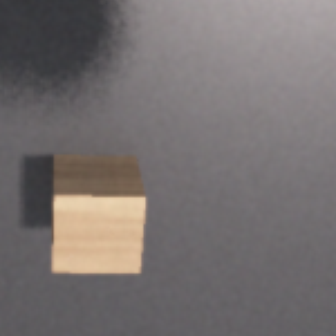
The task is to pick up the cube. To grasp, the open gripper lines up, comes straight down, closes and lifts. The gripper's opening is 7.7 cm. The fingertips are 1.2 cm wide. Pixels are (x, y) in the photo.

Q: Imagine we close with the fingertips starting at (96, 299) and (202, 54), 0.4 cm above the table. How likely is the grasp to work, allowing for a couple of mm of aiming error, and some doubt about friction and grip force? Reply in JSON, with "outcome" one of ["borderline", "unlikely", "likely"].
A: {"outcome": "borderline"}
